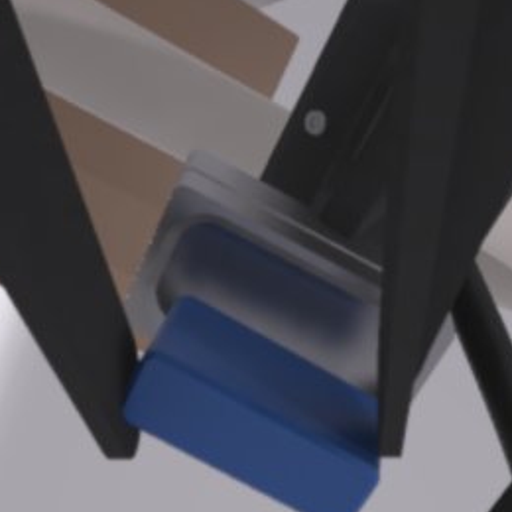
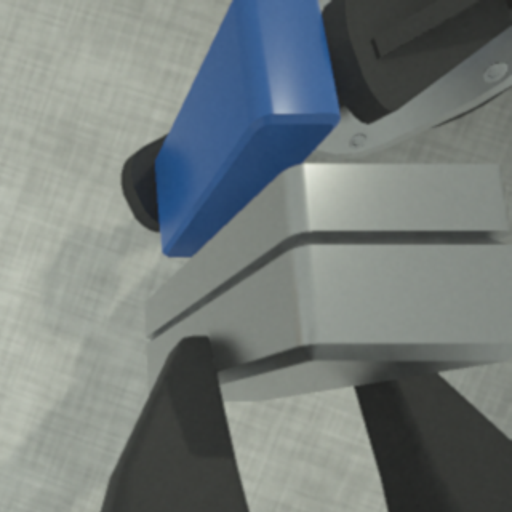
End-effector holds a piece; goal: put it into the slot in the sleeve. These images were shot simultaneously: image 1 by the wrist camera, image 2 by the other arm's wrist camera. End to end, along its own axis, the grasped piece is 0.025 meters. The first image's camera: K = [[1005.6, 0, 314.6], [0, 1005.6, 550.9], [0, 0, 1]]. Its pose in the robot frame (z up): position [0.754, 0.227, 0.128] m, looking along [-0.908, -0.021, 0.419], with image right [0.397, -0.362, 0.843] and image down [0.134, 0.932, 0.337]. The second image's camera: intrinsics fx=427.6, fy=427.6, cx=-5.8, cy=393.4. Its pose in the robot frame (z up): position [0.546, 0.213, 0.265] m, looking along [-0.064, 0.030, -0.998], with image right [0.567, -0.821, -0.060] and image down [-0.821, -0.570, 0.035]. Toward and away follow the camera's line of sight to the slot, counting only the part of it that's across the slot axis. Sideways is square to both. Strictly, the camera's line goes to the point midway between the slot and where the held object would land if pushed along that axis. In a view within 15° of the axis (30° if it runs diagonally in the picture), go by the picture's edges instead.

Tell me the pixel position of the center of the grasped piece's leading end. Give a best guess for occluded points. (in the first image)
(270, 378)
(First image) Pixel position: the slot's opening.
(287, 326)
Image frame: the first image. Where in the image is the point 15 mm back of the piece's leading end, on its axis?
(258, 417)
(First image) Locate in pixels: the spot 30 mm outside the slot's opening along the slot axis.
(280, 408)
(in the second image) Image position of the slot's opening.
(265, 258)
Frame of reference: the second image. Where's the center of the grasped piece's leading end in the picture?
(231, 206)
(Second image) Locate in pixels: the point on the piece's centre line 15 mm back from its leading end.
(223, 137)
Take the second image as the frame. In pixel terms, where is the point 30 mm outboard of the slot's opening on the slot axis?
(253, 108)
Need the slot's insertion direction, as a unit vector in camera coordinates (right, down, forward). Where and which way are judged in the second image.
[0.00, 0.99, -0.12]
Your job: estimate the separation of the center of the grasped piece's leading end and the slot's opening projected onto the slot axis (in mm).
10.0
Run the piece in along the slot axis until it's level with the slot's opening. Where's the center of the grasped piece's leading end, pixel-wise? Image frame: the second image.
(235, 257)
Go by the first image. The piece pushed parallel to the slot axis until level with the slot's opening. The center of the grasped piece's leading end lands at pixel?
(273, 352)
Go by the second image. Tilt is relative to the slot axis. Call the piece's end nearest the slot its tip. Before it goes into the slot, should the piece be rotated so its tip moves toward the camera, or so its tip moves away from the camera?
It should be rotated so its tip moves away from the camera.
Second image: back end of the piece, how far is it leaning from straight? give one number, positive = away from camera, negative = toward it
+5°
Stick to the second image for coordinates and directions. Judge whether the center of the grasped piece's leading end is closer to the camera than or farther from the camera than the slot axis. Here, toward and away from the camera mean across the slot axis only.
closer
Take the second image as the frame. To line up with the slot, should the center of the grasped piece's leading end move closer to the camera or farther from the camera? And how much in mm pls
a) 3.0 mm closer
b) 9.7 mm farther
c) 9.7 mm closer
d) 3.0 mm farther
d
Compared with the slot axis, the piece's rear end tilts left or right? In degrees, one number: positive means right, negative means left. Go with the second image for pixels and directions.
-2
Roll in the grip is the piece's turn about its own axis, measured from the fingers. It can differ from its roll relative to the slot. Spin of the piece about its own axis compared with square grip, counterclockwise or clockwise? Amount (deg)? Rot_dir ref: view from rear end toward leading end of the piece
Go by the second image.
30° clockwise
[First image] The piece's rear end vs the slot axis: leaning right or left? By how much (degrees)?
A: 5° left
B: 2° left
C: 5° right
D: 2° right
A
